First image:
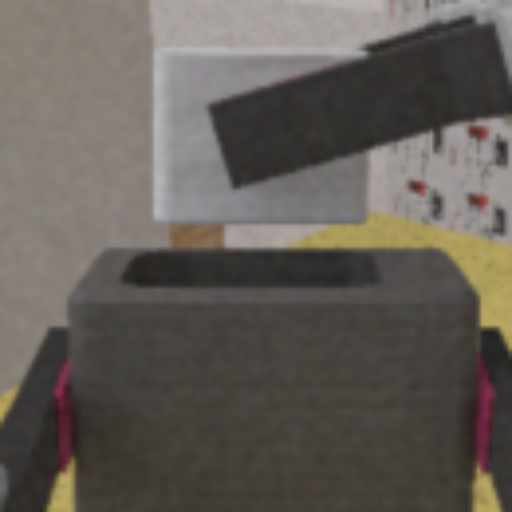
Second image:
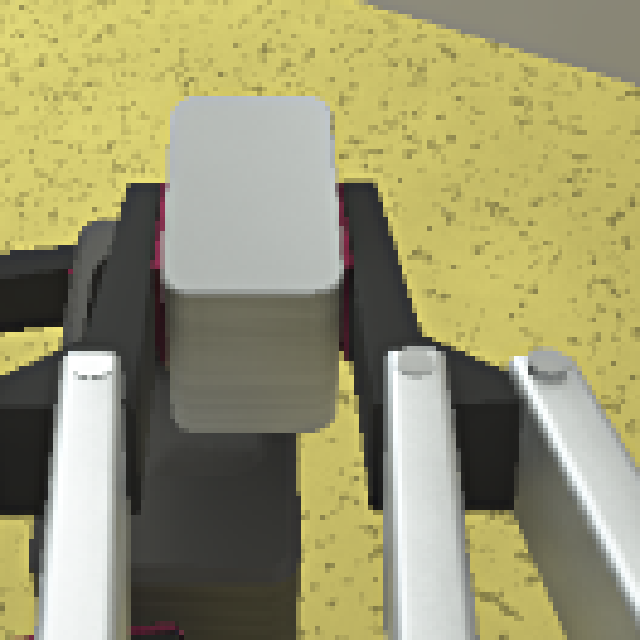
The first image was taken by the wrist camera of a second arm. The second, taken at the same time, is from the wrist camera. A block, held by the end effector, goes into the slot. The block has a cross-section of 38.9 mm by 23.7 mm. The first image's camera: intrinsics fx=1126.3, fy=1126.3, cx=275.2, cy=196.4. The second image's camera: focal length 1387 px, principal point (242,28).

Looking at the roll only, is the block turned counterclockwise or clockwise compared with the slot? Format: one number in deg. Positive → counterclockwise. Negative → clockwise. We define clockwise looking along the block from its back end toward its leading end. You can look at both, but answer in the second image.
1

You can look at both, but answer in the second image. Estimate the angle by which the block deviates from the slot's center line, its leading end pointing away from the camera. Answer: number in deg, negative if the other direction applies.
1

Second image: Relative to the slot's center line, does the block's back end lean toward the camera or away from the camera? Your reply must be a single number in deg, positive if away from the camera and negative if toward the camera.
-1

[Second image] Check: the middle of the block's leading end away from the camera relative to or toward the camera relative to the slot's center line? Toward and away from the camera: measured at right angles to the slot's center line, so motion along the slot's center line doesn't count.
Toward

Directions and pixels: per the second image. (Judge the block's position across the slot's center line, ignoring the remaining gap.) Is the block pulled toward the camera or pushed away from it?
pulled

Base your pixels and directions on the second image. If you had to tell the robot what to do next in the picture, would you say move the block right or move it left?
I'd say move it left.
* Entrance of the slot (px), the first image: (252,267)
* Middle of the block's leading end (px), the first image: (260,213)
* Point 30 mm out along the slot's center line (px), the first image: (251,99)
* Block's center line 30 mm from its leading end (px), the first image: (262,52)
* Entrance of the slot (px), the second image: (176,351)
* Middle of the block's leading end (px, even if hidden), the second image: (253,326)
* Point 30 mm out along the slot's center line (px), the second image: (168,217)
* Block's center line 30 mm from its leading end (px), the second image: (251,187)
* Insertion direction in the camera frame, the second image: [0.01, 0.79, 0.61]
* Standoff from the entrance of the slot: 8 mm
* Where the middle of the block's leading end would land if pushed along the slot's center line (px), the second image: (253,359)
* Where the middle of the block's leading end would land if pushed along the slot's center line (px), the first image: (260,253)
